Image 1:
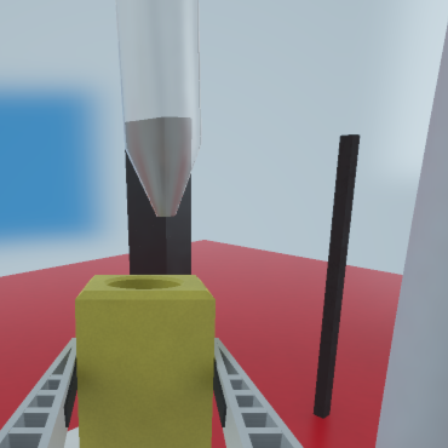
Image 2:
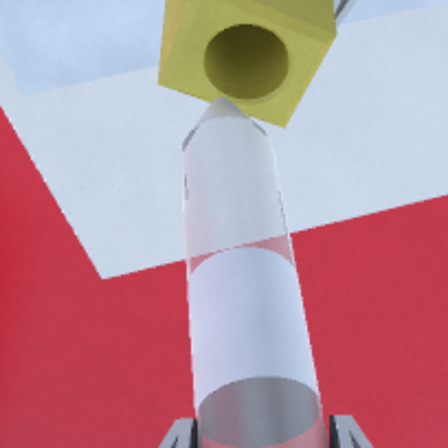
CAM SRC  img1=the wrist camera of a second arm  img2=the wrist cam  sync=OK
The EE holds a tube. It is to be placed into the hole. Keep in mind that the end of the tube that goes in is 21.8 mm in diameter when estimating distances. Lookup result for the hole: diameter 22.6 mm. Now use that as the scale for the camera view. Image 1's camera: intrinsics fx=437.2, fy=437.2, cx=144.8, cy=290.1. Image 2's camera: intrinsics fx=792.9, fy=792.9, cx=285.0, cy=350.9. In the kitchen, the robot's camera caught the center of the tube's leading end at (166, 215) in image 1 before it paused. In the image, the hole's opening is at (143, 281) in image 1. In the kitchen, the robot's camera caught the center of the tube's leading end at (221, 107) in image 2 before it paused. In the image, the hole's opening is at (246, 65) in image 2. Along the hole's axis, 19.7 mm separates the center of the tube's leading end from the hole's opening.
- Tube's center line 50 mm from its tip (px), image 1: (157, 25)
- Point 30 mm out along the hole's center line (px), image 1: (143, 179)
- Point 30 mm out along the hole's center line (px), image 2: (247, 141)
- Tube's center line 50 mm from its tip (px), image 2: (238, 250)
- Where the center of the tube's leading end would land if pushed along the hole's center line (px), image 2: (222, 58)
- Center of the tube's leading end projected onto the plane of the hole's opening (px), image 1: (165, 281)
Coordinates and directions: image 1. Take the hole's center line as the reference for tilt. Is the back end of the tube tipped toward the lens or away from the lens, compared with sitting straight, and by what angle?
Toward the lens, 5°
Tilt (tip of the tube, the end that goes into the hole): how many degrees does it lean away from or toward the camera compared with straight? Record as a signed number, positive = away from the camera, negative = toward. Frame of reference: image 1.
5°
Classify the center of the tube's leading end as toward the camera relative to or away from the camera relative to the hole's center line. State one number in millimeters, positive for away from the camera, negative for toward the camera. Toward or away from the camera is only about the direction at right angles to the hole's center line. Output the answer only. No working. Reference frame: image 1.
1
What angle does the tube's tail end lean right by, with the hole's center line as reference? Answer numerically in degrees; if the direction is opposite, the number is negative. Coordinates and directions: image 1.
-3
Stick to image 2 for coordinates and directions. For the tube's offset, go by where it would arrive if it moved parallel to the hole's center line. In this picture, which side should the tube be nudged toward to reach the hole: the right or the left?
It should be nudged toward the right.
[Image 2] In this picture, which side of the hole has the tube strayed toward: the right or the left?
It has strayed toward the left.
